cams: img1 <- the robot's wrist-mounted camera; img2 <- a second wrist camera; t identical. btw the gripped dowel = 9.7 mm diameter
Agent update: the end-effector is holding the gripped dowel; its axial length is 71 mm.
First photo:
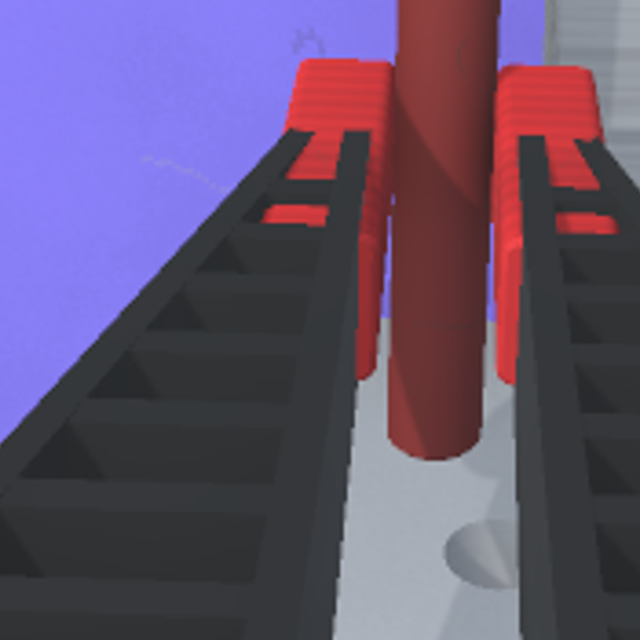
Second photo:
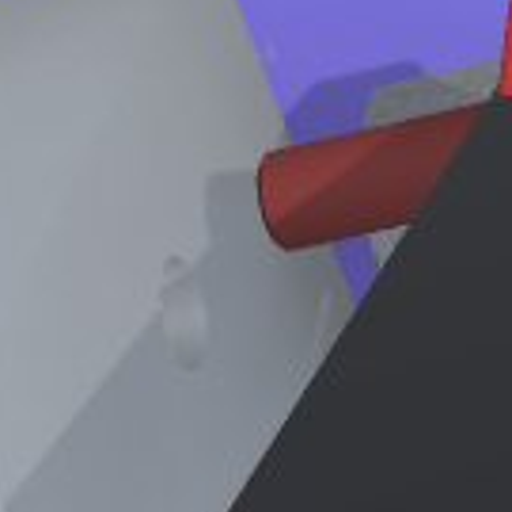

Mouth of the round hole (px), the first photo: (497, 553)
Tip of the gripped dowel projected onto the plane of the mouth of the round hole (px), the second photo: (169, 226)
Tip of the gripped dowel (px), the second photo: (273, 202)
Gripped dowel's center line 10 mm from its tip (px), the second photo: (373, 179)
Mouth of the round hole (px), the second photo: (184, 313)

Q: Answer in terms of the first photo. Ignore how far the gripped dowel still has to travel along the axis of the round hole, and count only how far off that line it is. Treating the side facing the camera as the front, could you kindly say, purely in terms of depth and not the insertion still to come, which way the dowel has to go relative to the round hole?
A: Toward the front

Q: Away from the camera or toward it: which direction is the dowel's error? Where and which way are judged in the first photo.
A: Away from the camera.
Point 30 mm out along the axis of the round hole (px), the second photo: (486, 245)

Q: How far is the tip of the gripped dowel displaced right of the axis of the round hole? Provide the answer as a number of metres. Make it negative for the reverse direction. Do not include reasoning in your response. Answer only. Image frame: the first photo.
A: -0.007

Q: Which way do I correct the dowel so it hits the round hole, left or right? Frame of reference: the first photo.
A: right
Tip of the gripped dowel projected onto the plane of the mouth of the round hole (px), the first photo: (431, 522)
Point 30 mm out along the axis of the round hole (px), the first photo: (510, 294)
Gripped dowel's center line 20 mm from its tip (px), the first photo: (439, 263)
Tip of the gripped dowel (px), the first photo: (434, 436)

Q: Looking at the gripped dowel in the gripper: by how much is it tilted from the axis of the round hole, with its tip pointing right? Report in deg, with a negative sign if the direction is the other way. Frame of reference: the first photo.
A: 0

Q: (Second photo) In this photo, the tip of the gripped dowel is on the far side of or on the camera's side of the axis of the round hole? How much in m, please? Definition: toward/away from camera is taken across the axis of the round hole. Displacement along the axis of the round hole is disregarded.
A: 0.000 m

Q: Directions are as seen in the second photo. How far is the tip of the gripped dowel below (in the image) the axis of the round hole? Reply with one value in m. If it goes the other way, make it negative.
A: -0.008

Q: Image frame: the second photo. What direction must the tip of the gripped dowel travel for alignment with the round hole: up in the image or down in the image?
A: Down
